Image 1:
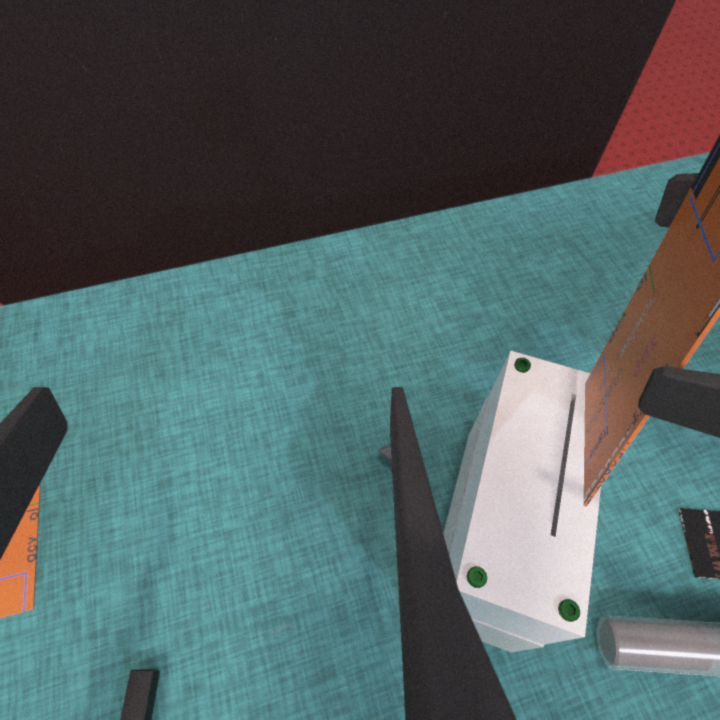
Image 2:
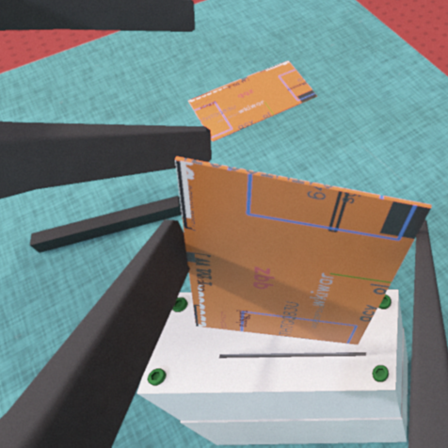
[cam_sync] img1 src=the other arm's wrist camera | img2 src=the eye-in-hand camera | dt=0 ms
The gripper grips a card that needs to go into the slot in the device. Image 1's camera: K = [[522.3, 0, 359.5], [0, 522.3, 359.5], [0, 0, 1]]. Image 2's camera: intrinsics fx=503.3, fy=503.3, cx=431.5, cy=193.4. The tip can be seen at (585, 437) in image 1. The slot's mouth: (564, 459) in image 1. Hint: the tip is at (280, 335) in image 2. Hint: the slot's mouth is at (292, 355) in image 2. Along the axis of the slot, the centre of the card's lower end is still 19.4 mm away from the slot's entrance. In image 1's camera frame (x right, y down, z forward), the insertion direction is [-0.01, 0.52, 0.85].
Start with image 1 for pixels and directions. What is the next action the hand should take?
Swing the card's upper end 5 degrees left and 17 degrees toward the bottom of the picture, pivoting on its tip. Then guide it straight in.
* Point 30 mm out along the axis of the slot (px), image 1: (599, 423)
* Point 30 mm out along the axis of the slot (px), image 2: (272, 322)
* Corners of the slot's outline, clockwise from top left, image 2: (221, 353), (364, 351), (364, 356), (220, 358)
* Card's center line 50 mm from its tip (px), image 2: (294, 264)
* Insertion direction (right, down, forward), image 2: [0.00, 0.61, 0.80]
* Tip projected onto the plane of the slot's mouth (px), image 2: (292, 355)
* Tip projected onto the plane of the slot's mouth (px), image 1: (564, 460)
